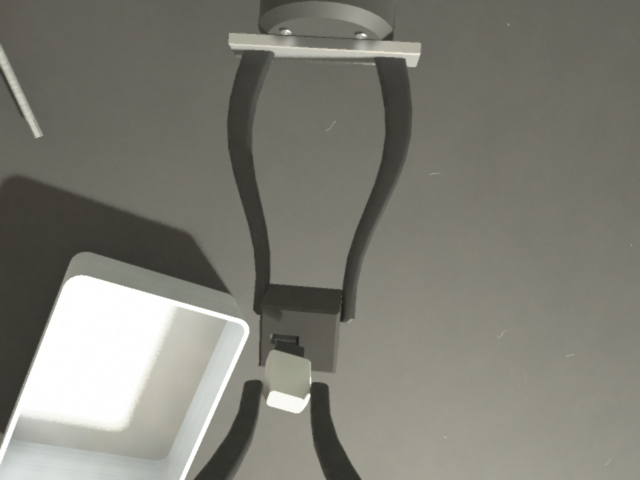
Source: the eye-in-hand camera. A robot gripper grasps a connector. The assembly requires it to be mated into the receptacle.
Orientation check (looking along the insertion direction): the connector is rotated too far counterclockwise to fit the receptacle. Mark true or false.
False
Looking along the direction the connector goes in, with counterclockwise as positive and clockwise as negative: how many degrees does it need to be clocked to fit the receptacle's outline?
15.8°
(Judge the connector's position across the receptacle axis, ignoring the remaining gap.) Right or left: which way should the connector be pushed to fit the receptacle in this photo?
It should be pushed to the left.
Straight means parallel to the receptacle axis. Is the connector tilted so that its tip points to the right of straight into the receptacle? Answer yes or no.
no
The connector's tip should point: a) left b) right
b
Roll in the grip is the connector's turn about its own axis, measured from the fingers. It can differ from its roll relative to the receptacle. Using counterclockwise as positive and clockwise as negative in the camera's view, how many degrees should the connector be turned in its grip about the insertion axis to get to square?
+15.8°
